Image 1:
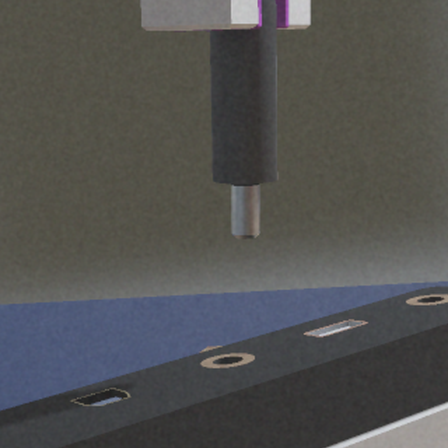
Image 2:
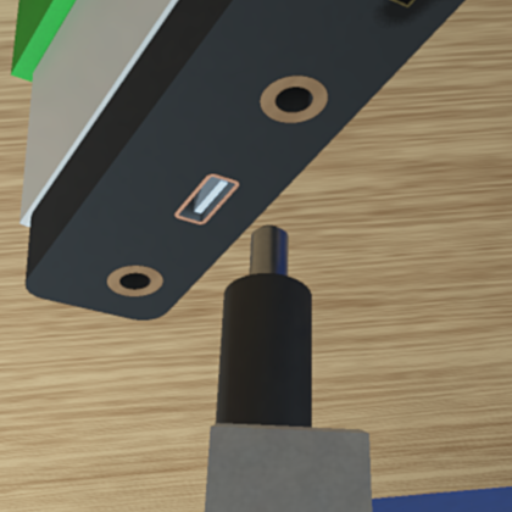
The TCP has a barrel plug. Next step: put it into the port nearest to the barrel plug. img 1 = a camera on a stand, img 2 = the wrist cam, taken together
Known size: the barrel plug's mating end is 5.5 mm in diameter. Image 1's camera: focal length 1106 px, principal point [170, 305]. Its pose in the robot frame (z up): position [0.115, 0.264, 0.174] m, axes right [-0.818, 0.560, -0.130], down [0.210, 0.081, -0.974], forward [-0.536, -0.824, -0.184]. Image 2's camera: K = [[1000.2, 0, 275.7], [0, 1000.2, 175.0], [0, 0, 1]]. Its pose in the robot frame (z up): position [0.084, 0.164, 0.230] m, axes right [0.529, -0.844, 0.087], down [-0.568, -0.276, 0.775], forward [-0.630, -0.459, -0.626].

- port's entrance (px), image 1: [227, 360]
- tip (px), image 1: [245, 237]
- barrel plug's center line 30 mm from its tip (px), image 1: [243, 78]
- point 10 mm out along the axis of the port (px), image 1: [221, 311]
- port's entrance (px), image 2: [294, 99]
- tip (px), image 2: [270, 232]
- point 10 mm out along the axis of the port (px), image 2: [300, 147]
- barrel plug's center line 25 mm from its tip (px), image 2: [264, 389]
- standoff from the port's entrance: 2.4 cm
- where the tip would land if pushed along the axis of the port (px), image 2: [257, 112]
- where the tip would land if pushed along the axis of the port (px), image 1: [259, 356]
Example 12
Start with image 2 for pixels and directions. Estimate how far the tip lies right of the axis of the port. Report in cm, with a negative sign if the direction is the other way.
-0.6
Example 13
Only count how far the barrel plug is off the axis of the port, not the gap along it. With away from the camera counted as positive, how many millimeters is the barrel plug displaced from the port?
2 mm
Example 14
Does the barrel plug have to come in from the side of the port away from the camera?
Yes
